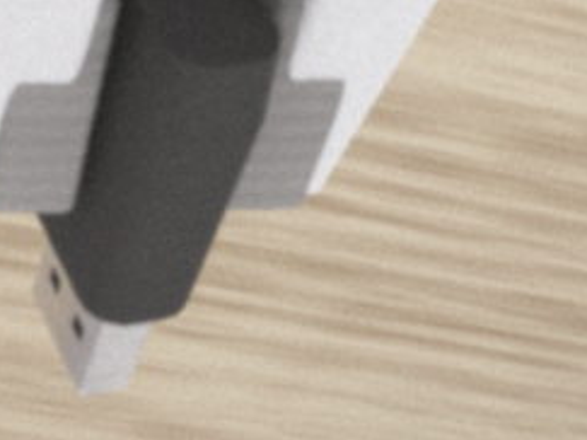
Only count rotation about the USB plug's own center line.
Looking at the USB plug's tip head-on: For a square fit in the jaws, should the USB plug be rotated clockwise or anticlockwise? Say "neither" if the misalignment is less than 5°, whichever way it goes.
anticlockwise
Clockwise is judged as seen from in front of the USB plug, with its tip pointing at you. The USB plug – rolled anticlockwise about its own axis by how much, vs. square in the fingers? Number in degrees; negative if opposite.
-13.2
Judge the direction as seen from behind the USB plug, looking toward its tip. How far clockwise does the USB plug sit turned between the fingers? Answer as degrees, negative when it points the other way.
-13.2
